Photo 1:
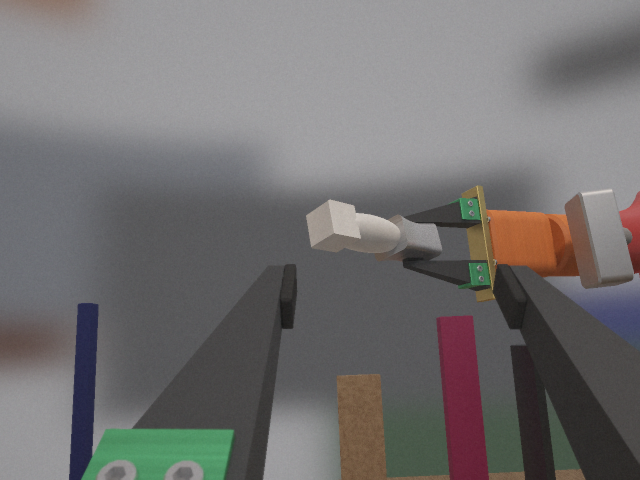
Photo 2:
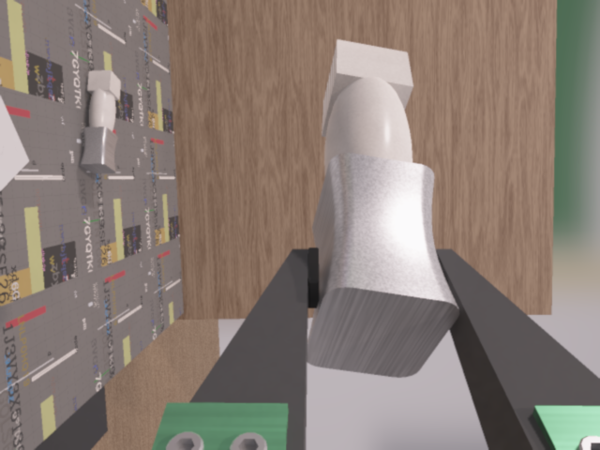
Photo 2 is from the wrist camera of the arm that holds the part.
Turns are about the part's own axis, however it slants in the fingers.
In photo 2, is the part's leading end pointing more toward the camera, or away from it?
away
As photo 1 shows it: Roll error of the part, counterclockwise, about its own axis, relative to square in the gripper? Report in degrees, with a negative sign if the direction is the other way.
+10
